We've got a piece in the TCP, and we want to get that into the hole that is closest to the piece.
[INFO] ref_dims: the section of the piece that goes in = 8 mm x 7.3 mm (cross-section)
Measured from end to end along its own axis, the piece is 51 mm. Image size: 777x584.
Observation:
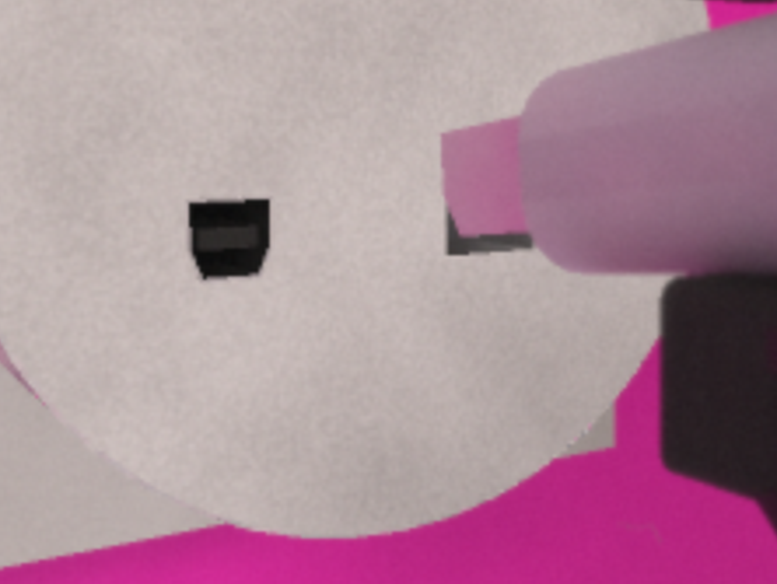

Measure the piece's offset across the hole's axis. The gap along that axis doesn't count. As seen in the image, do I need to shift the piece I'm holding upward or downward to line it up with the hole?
downward

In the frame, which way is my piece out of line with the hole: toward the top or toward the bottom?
top

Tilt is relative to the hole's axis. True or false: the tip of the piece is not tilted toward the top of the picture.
True

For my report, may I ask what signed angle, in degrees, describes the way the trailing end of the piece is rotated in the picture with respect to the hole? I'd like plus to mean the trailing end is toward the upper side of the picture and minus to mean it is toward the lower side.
+6.1°

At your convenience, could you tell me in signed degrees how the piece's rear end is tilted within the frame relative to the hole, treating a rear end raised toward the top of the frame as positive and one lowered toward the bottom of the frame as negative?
+6.1°

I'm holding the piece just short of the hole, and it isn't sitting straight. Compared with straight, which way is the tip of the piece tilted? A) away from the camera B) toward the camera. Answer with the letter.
A

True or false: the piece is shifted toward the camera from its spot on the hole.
False

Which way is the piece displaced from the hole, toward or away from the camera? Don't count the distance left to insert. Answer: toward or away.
away

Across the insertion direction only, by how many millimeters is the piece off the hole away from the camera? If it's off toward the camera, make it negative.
+2.1 mm
